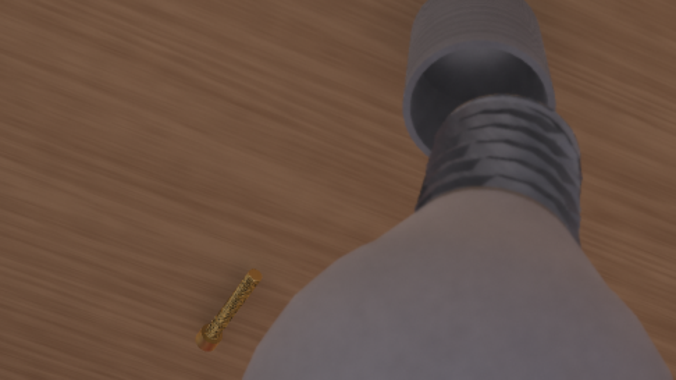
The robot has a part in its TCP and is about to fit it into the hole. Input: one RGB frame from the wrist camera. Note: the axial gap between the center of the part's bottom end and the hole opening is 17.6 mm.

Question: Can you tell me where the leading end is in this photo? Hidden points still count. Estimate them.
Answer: (507, 152)

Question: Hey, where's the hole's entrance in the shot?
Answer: (479, 109)

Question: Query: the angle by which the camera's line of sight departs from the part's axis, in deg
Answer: 37°

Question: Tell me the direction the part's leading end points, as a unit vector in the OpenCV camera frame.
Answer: [0.17, -0.44, 0.88]

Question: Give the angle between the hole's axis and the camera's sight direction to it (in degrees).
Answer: 31°

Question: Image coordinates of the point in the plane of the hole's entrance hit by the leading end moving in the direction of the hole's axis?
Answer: (502, 101)

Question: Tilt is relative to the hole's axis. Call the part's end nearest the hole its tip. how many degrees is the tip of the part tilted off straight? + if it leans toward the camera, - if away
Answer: +3°

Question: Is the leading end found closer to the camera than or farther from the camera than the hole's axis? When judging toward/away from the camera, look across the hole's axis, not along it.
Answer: closer

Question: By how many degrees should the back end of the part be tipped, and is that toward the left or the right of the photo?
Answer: 9°, toward the right.

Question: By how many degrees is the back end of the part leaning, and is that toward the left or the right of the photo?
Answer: 9°, toward the left.

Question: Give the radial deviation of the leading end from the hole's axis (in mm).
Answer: 4.8 mm
